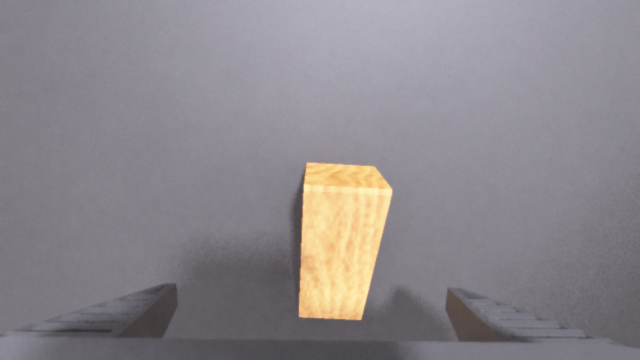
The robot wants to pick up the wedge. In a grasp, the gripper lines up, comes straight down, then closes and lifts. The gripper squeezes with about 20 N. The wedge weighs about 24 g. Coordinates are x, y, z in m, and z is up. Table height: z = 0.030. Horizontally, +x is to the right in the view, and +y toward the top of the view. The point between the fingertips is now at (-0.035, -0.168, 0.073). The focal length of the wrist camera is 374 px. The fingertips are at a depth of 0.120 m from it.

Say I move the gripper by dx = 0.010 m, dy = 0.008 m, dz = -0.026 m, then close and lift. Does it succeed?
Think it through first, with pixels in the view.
Open fingertips: (225, 240) and (450, 244)
Their height above the table: 0.017 m
Way in: clear.
The fingers overlap it by 0.009 m from their tips.
Width at the pads: 0.027 m
Once gripped, the pads press on it head-on.
Weight: about 24 g
Center of mass: (338, 232), 0.002 m horizontally from the middle of where it's gripped
The pads can hold that.
Answer: Yes.
